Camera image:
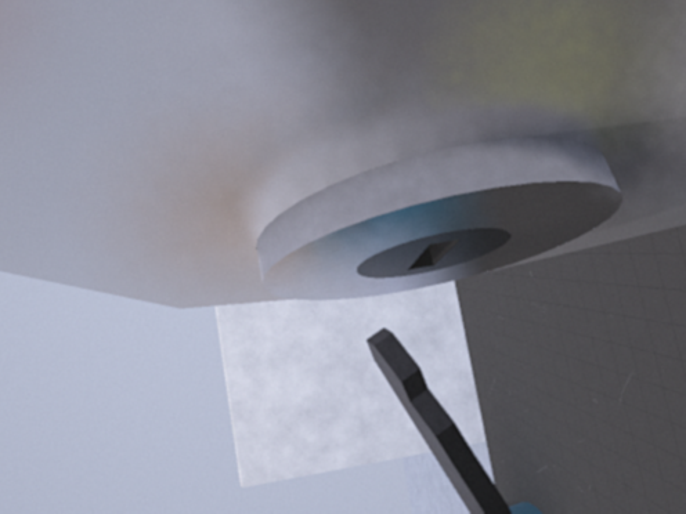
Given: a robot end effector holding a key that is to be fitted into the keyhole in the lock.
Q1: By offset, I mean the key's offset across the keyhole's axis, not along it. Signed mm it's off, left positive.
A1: 6.3 mm

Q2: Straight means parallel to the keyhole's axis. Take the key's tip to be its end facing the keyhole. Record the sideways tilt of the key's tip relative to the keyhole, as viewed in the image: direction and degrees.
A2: Left, 17°

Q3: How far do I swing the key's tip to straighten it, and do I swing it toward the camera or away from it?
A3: 28°, away from the camera

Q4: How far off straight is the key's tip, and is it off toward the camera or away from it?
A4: 28°, toward the camera

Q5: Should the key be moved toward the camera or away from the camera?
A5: toward the camera

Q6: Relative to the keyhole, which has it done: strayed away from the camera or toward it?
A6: away

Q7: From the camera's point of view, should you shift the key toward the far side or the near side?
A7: The near side
